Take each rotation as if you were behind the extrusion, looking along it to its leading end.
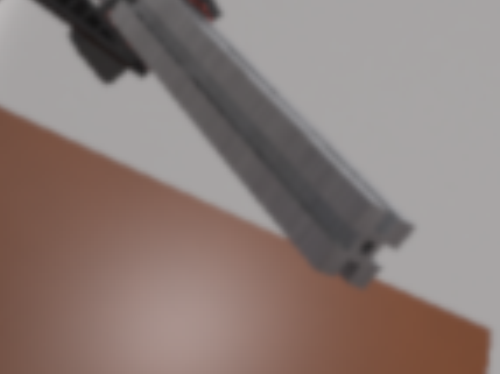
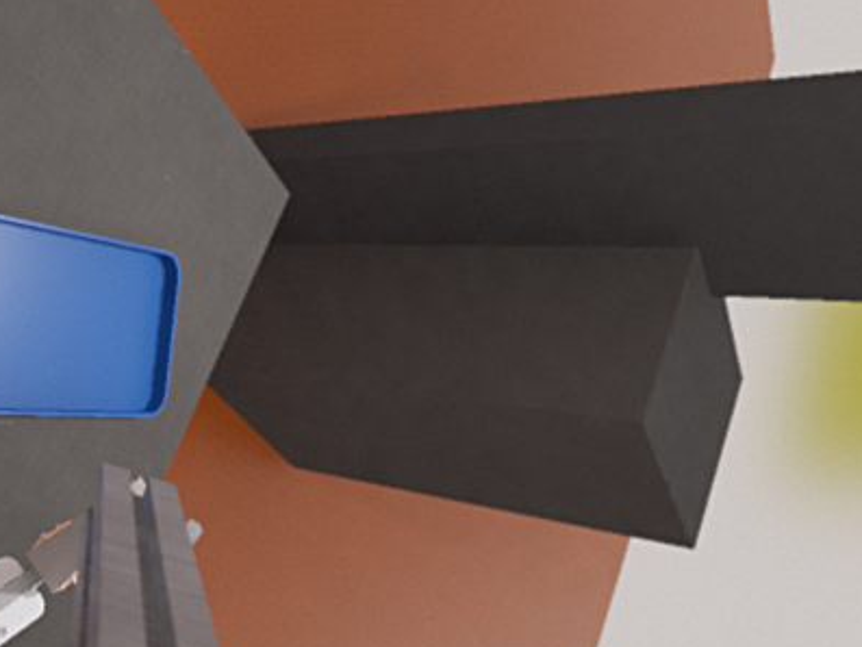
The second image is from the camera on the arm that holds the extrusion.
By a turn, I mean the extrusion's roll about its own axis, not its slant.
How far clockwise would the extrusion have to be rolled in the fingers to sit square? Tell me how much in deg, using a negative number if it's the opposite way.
-17.7
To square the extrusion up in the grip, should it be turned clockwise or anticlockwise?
Anticlockwise
